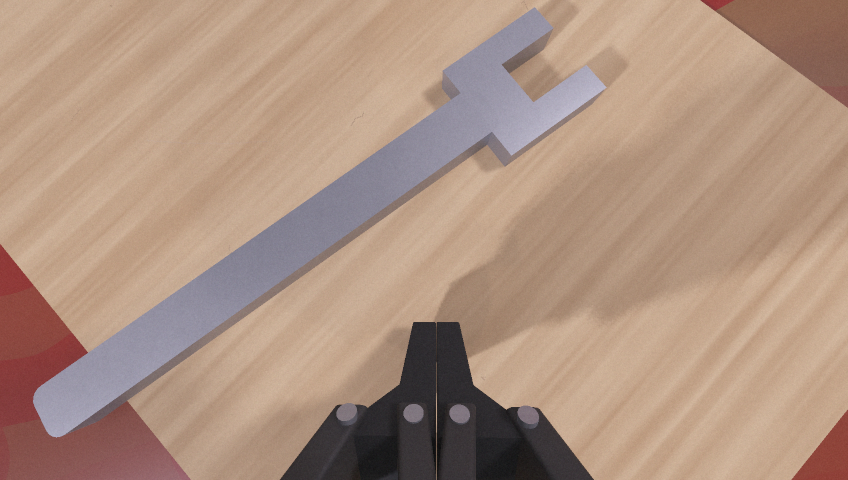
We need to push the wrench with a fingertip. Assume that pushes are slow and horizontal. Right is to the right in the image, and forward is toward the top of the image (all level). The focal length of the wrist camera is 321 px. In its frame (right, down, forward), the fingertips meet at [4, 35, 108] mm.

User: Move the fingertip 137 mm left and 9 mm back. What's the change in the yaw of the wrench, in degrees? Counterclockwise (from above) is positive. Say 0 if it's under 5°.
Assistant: -12
